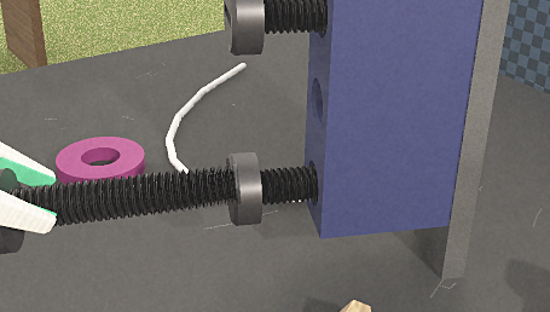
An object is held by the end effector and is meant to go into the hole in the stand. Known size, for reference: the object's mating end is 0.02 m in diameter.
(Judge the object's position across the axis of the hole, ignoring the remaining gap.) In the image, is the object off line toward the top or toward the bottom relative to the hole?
Toward the bottom

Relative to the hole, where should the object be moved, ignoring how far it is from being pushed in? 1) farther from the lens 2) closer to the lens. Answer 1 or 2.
1

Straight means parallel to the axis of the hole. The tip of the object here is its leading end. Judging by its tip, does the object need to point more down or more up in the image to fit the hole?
down

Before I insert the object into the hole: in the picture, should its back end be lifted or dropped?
Lifted

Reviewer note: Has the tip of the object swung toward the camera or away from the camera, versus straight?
The tip has swung 8° toward the camera.
